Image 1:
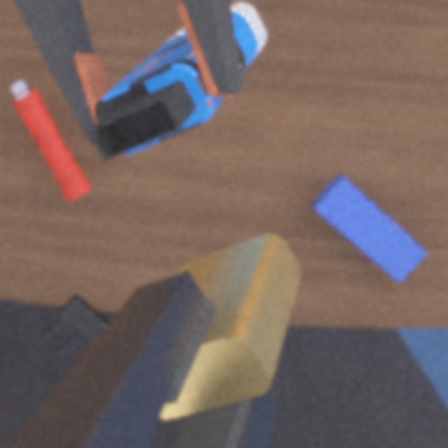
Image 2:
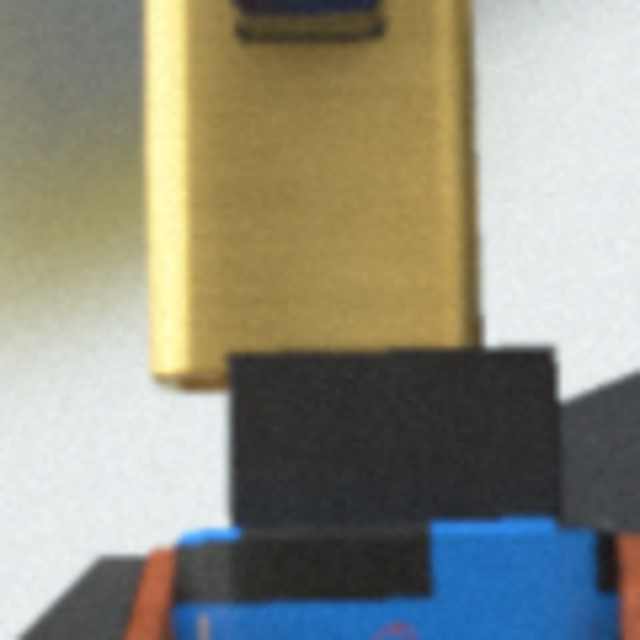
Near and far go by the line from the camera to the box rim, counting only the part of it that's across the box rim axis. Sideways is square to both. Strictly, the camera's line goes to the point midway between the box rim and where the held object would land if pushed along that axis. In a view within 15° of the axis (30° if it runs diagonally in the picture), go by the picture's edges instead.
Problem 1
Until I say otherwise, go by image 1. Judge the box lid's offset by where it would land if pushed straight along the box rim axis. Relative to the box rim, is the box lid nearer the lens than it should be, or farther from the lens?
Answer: Farther

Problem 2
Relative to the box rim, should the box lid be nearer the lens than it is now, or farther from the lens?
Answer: Nearer

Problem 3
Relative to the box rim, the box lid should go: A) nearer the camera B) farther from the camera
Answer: A

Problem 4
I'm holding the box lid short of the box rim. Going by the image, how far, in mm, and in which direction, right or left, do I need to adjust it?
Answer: 29.4 mm, left
